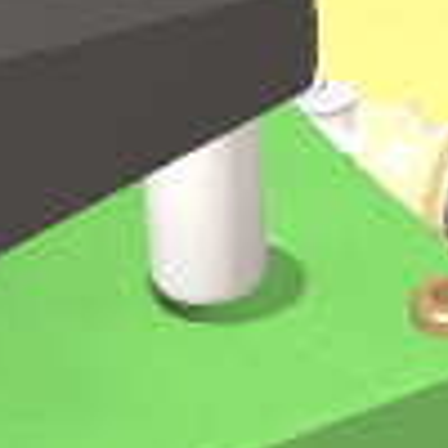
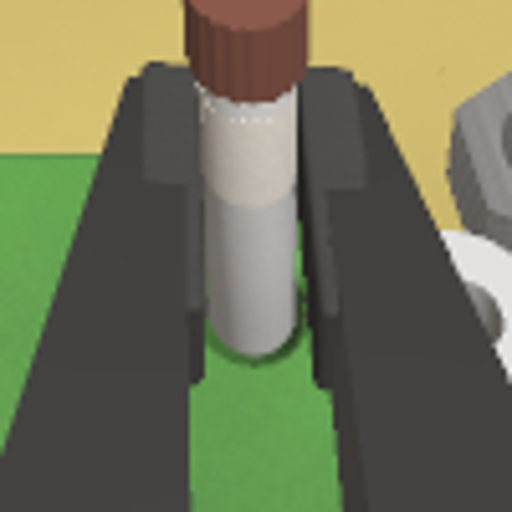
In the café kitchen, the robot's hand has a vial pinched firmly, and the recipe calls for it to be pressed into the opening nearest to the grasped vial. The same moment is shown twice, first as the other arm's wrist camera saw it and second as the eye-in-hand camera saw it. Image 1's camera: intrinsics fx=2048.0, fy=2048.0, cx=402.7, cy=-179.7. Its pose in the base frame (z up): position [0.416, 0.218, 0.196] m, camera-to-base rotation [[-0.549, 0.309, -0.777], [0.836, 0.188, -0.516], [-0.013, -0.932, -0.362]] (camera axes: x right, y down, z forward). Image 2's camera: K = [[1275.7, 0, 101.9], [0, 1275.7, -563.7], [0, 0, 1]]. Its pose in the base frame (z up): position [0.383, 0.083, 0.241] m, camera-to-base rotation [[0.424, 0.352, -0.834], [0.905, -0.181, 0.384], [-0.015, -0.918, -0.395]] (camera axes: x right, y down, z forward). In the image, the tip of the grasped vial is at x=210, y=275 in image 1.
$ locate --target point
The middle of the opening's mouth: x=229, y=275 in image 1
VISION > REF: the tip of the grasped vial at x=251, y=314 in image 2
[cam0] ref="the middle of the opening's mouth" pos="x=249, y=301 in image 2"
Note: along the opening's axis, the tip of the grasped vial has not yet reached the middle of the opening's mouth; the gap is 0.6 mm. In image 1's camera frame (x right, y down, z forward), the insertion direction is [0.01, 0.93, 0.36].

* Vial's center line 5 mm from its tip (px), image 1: x=205, y=218
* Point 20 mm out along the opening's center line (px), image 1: x=218, y=43
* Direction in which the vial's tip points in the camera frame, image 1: [0.04, 0.94, 0.33]
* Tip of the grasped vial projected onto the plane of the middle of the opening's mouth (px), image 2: x=251, y=318
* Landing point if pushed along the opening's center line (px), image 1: x=210, y=282
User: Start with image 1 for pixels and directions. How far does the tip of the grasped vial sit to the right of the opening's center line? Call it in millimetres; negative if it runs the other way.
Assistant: -2
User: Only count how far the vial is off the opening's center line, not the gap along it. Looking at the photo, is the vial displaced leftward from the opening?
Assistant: Yes
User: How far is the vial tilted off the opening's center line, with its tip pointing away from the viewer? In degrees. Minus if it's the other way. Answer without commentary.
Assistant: -2
